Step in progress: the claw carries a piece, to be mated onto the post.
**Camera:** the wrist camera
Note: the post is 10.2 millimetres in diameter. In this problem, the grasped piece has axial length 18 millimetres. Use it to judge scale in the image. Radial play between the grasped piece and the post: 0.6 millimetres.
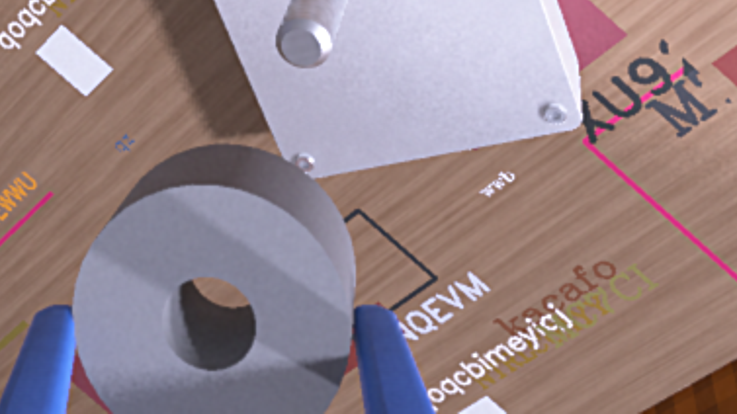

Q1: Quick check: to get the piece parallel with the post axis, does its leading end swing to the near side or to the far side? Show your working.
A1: If it were straight, the piece would be seen about 43° from end-on
It's seen about 23° from end-on
Its tail end leans 43 - 23 = 20° to the near side, so its leading end points to the far side
Answer: near side
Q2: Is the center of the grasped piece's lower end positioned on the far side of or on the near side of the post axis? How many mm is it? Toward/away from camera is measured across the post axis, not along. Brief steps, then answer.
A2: Leading end at (230, 265), post at (301, 47)
Gap along the axis ≈ 53.9 mm
Pushed straight on, it lands at (304, 63)
Its miss has a component of 13.6 px to the far side
Scale that way ≈ 4.78 px/mm
Offset = 13.6 / 4.78 = 2.8 mm
Answer: 2.8 mm to the far side
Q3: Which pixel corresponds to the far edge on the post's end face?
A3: (295, 64)
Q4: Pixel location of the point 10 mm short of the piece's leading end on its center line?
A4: (218, 297)
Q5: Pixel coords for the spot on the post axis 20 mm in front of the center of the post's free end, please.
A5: (278, 108)
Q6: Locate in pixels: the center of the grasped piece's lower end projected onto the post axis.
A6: (225, 246)
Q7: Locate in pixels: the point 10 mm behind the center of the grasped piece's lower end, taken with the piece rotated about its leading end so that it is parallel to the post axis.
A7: (210, 319)
